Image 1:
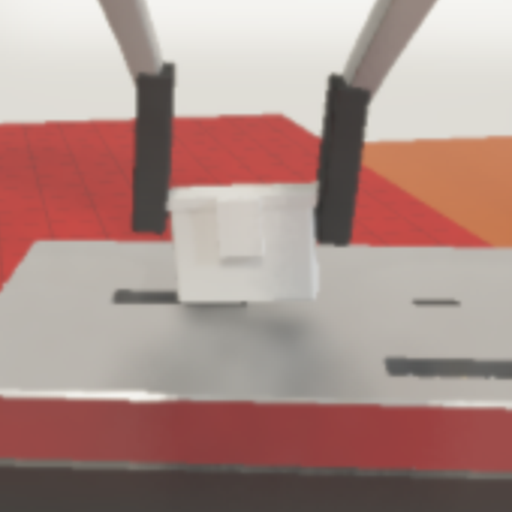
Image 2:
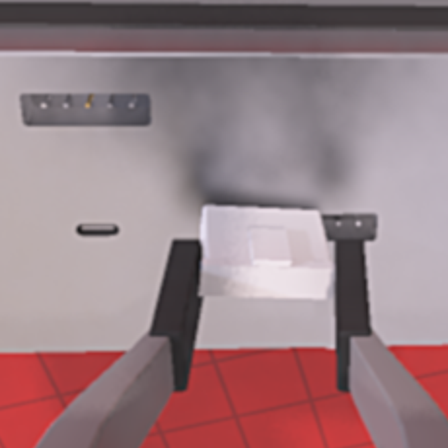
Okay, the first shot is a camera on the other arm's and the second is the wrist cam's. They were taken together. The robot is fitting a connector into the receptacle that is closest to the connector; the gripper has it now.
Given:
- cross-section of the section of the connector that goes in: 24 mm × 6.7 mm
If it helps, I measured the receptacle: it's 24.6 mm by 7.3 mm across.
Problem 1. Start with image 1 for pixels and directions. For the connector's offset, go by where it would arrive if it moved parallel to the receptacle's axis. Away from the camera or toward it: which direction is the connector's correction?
Away from the camera.
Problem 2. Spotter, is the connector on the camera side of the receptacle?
Yes
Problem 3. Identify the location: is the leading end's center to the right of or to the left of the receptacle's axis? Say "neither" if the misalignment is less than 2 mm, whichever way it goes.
Right
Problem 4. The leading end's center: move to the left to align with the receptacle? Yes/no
Yes
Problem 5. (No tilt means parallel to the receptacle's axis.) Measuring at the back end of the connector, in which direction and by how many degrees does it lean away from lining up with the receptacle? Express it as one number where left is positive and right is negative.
+5°
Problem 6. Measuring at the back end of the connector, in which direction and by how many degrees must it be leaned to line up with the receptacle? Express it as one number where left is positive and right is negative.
-5°
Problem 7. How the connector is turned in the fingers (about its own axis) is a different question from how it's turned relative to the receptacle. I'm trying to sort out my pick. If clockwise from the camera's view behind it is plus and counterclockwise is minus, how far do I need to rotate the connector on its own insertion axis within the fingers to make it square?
-9°
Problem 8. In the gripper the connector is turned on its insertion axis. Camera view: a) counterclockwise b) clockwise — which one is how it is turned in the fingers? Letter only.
b
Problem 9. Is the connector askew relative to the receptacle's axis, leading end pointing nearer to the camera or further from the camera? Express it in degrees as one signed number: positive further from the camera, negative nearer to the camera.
0
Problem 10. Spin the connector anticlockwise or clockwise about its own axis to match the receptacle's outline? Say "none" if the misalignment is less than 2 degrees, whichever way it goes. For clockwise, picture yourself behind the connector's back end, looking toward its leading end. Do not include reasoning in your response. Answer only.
Anticlockwise
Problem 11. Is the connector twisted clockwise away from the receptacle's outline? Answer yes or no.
Yes
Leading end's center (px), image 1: (248, 295)
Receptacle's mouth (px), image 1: (179, 297)
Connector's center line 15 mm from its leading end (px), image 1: (242, 213)
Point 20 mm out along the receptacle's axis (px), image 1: (178, 188)
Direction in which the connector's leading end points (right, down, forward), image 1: [0.08, 0.91, 0.40]
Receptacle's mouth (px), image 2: (319, 228)
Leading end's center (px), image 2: (260, 220)
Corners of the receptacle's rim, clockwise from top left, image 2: (260, 214), (378, 213), (376, 241), (260, 242)
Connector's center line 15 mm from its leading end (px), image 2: (267, 268)
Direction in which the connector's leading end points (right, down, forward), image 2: [-0.15, -0.44, 0.89]
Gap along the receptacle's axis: 2.0 mm
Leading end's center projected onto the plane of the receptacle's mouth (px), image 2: (260, 214)
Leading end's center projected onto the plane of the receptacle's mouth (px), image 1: (248, 306)
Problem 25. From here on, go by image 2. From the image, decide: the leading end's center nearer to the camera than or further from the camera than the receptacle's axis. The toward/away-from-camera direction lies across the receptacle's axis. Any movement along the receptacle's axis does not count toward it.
Nearer
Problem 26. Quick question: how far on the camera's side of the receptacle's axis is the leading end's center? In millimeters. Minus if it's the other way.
4.4
